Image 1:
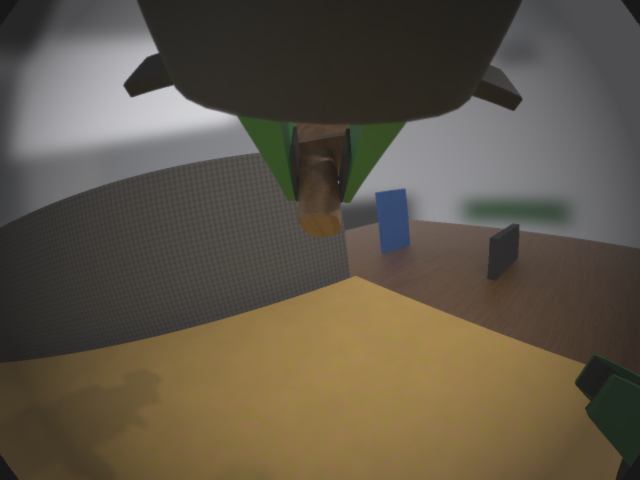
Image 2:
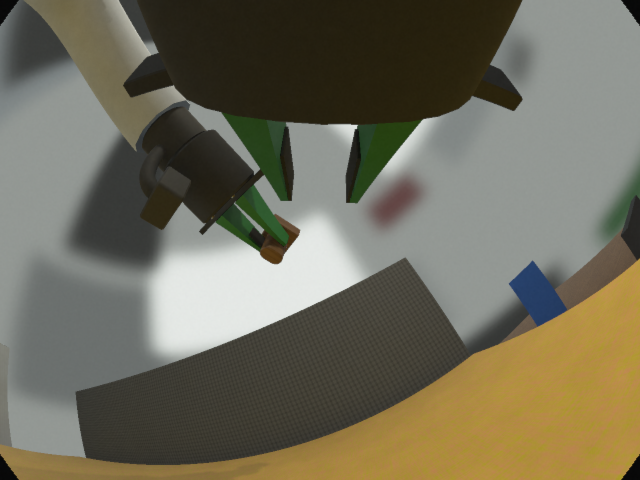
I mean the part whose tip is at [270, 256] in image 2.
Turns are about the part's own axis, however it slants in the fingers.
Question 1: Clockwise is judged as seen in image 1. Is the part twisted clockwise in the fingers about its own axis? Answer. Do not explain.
No
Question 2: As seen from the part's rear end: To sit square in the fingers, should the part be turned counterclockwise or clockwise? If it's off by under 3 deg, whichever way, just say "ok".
Counterclockwise
